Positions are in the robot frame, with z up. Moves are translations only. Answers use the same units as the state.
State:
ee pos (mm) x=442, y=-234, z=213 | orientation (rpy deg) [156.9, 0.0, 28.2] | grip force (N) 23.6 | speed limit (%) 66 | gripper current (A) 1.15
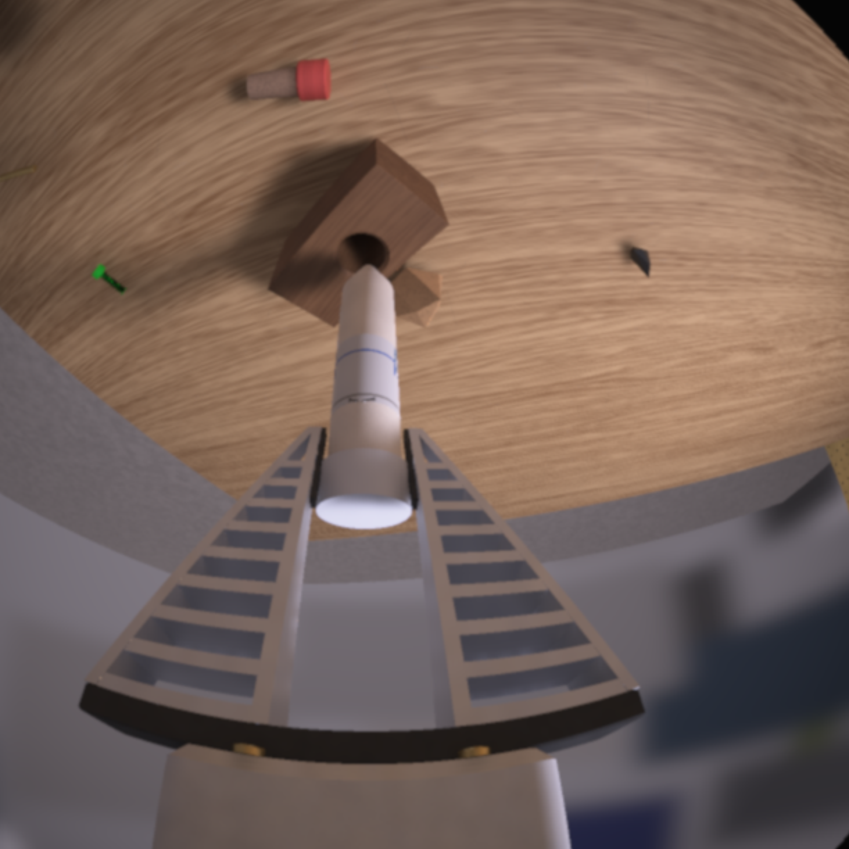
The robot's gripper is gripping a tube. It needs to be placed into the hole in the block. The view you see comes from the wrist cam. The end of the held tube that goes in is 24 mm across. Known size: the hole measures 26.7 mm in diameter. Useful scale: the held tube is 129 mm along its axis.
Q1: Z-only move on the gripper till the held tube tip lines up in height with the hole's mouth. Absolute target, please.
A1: x=442, y=-234, z=201
